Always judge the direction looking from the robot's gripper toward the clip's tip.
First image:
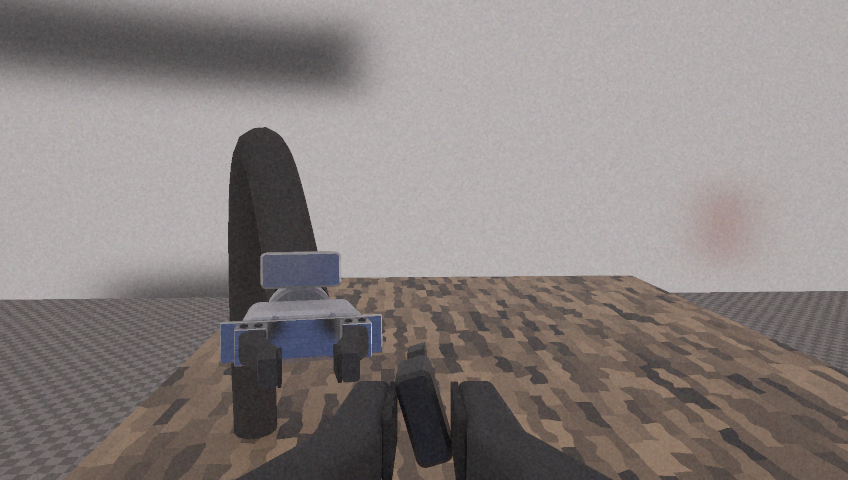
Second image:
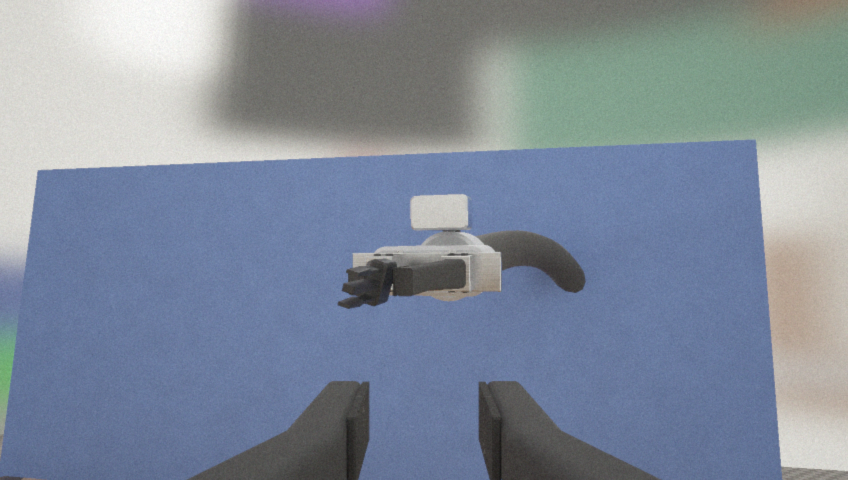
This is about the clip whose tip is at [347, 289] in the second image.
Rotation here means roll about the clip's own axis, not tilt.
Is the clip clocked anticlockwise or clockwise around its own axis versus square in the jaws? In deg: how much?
anticlockwise, 16°

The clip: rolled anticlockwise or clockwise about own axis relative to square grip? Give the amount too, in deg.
anticlockwise, 16°
